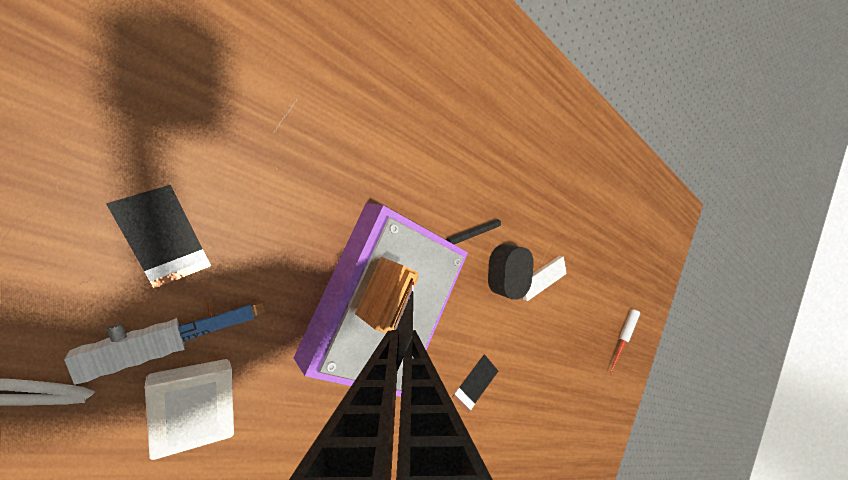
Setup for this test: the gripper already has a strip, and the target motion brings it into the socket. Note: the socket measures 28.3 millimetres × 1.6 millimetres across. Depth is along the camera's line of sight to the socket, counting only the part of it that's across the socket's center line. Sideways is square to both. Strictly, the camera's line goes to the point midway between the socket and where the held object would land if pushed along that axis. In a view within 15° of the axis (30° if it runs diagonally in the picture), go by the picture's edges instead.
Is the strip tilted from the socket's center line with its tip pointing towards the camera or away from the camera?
Away
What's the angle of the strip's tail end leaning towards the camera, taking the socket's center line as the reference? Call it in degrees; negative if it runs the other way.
+20
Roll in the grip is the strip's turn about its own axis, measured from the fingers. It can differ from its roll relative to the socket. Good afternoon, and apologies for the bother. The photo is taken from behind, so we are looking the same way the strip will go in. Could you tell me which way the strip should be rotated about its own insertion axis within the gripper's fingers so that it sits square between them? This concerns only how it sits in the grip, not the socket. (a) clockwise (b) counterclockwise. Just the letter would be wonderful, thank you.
b
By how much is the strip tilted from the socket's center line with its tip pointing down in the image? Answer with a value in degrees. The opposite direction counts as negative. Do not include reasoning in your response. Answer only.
-27
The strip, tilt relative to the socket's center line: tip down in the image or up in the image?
Up
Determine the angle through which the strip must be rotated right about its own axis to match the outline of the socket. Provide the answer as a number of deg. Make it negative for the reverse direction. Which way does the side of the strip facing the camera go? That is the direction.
+11
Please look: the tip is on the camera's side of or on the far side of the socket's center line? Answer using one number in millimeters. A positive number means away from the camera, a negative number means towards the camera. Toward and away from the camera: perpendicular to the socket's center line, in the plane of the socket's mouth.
-3.2
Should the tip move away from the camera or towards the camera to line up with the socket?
Away
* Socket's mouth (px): [401, 302]
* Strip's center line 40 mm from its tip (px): [401, 353]
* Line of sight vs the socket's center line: 34 deg
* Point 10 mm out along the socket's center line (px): [411, 308]
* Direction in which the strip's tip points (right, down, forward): [-0.02, -0.36, 0.93]
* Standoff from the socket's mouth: 6.7 mm
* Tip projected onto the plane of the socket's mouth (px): [397, 300]
